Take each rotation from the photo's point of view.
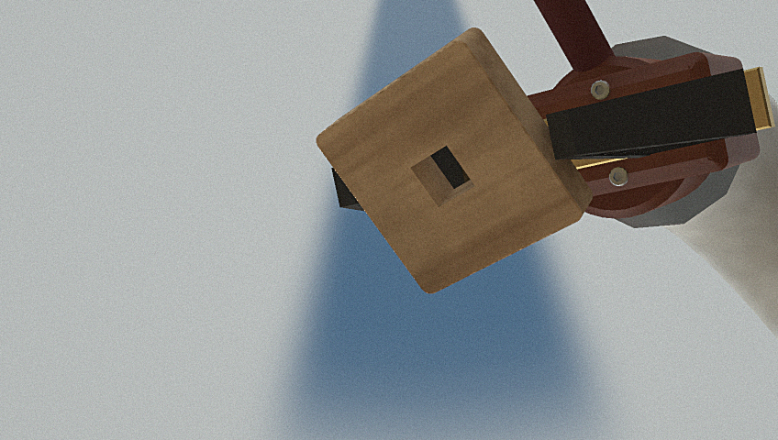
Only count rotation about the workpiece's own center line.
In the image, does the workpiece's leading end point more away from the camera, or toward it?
toward
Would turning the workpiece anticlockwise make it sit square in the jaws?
no
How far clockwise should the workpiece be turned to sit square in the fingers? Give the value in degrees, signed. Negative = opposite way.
16
